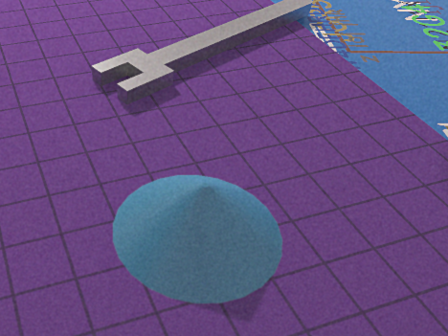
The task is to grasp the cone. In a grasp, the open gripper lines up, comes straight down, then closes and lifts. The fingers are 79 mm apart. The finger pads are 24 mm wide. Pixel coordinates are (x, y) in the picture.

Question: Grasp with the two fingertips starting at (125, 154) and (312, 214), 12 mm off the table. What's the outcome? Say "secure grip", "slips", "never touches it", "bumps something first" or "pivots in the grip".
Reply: slips
